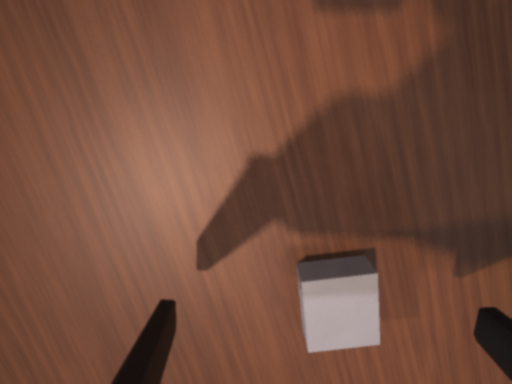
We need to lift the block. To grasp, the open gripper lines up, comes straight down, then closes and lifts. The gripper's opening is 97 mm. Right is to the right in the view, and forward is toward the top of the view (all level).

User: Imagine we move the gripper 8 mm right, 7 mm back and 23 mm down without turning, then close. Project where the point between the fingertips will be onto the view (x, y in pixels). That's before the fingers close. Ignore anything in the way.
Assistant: (336, 299)

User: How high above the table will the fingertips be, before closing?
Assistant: 7 mm

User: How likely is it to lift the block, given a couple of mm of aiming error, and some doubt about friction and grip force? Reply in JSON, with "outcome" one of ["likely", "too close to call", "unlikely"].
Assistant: {"outcome": "likely"}

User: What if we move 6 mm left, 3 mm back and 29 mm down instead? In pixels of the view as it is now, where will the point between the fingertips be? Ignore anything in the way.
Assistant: (297, 281)

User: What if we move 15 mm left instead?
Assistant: (281, 318)

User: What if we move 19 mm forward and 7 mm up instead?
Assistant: (335, 274)
